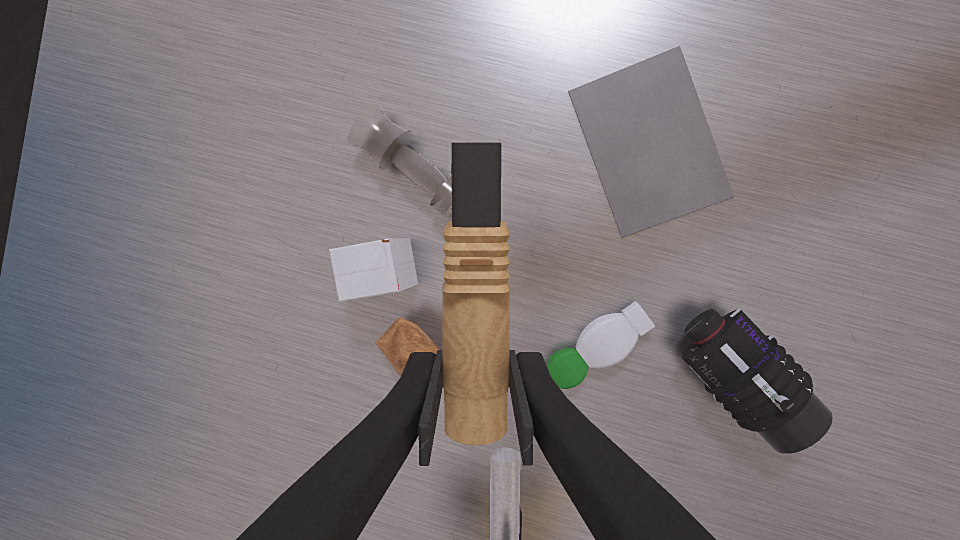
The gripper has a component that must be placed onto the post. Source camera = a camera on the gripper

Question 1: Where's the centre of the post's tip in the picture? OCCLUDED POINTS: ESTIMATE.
x=505, y=454

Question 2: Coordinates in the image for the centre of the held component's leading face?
x=475, y=429

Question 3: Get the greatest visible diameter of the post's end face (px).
30 px

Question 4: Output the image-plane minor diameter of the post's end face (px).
15 px

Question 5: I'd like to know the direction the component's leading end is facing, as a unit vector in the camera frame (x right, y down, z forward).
[0.00, 0.98, 0.19]

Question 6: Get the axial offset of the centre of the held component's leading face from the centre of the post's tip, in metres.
0.0062 m

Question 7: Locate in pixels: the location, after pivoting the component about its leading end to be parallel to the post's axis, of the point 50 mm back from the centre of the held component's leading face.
x=476, y=221

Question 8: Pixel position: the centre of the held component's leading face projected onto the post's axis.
x=505, y=430

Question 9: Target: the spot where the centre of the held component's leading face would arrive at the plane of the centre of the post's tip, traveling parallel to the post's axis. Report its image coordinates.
x=475, y=453

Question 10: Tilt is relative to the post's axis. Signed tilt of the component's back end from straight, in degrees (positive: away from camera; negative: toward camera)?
-2°

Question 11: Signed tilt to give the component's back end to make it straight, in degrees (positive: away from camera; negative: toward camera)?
+2°

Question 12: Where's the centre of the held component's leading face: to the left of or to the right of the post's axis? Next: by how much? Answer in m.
Left, 0.0071 m

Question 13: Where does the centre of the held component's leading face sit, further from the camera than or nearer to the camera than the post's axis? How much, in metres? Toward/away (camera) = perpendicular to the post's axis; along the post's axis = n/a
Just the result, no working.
Further, 0.0003 m
